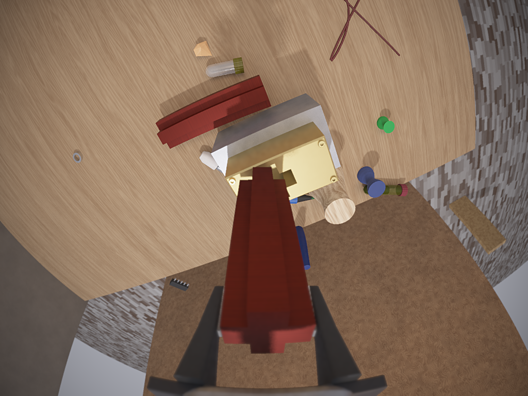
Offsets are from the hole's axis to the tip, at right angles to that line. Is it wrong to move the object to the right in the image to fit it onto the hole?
No

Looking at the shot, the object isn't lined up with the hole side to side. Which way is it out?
Left

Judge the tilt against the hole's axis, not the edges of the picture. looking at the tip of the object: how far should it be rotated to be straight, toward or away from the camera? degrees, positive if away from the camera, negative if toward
-6°

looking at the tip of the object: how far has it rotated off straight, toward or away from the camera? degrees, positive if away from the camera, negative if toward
+6°

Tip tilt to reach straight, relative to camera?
6° toward the camera.

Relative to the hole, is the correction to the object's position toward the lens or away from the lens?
Away from the lens

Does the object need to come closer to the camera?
No.

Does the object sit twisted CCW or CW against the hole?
It sits twisted 25° CW.

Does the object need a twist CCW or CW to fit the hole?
It needs a 25° twist CCW.
